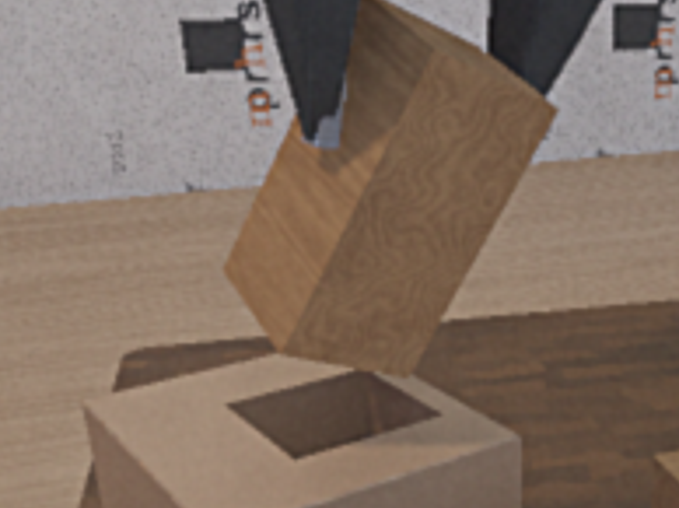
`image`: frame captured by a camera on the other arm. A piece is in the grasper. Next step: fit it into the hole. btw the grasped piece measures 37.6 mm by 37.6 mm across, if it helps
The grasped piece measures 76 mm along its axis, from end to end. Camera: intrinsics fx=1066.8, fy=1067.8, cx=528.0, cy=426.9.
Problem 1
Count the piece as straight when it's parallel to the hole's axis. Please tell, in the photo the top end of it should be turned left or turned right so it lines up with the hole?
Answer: left

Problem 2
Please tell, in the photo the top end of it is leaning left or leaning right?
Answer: right

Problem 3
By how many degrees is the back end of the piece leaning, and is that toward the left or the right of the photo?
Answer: 30°, toward the right.

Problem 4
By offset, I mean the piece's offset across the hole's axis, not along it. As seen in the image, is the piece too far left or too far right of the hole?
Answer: Too far left
